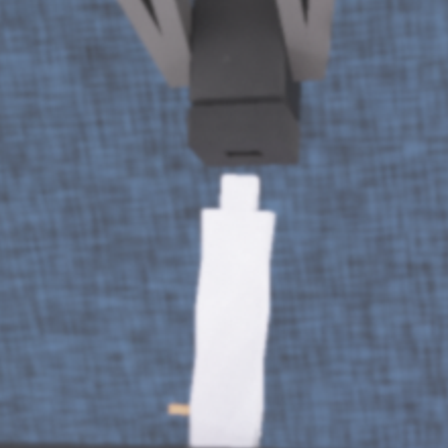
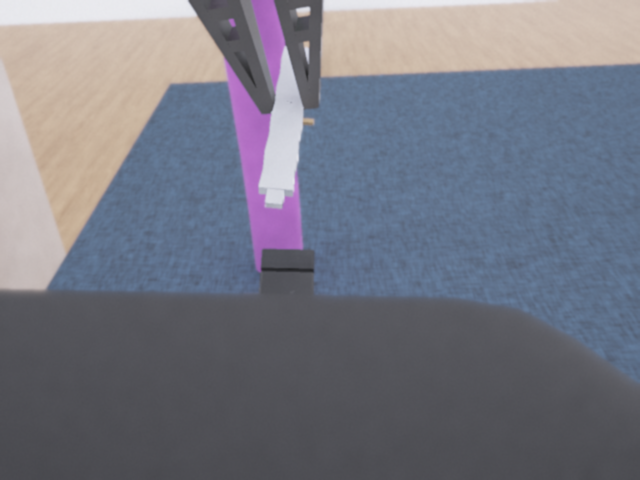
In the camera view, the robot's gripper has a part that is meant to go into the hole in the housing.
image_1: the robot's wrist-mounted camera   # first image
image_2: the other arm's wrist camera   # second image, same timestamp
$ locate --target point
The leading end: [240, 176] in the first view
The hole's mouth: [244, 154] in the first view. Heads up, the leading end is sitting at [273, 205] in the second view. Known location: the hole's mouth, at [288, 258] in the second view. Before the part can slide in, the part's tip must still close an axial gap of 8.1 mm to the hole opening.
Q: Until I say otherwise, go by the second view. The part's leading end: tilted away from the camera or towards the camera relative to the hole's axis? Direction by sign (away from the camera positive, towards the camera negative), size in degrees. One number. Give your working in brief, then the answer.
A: Leading end at [273, 205]
50 mm back along its center line: [293, 81]
If it were straight, that would be at [281, 64]
The difference has a component of 14.5 px away from the camera
At about 2.21 px/mm, that's 14.5 / 2.21 = 6.6 mm
Its tail end leans asin(6.6 / 50) = 8° that way, so its leading end points towards the camera
=> -8
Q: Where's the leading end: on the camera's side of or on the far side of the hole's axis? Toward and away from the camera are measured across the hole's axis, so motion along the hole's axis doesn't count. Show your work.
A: The second view: leading end at [273, 205], hole at [288, 258]
The first view: leading end at [240, 176], hole at [244, 154]
Let g be the gap along the axis, d the offset away from the second view's camera, and s the offset to the right in the second view
s ≈ -4.9 mm
In the second view it looks 14.1 mm out along the axis: 0.91 g - 0.42 d - 0.01 s = 14.1
In the first view it looks 3.0 mm out along the axis: 0.96 g + 0.27 d + 0.09 s = 3.0
Solving: g = 8.1 mm, d = -16.0 mm
=> camera's side
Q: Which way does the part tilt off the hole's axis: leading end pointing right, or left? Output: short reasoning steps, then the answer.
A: Leading end at [273, 205]
50 mm back along its center line: [293, 81]
If it were straight, that would be at [281, 64]
The difference has a component of 12.3 px right
At about 3.19 px/mm, that's 12.3 / 3.19 = 3.9 mm
Its tail end leans asin(3.9 / 50) = 4° that way, so its leading end points left
=> left
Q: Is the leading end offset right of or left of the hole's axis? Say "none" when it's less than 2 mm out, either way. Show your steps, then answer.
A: Leading end at [273, 205], hole at [288, 258]
Gap along the axis ≈ 8.1 mm
Pushed straight in, it lands at [272, 232]
Its miss has a component of 17.7 px left
Scale that way ≈ 3.61 px/mm
Offset = 17.7 / 3.61 = 4.9 mm
=> left
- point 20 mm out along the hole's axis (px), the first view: [240, 283]
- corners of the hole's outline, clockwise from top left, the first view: [225, 152], [258, 151], [263, 156], [229, 157]
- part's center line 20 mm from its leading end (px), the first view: [231, 321]
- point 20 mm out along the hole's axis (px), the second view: [291, 198]
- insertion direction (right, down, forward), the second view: [-0.01, 0.90, -0.44]
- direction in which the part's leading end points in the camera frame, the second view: [-0.08, 0.82, -0.56]
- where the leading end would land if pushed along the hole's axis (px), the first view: [242, 119]
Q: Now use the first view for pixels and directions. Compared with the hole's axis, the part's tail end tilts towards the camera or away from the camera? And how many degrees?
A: 9° away
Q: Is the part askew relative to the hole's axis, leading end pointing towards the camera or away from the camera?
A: towards
